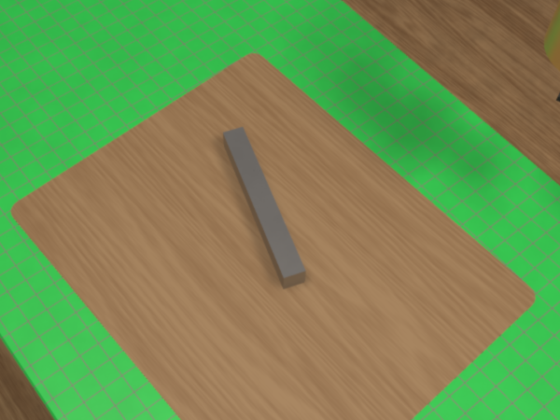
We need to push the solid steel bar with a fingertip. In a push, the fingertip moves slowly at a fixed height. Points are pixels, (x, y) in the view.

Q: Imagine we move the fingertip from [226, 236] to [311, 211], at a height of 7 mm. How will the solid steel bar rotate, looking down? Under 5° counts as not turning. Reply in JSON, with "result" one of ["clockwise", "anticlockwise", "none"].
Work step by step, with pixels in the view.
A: In the view, it goes mostly right.
The center of mass is at [262, 204].
The push's line passes below the center of mass.
Pushing right, below the center of mass, turns it counterclockwise.
Answer: {"result": "anticlockwise"}
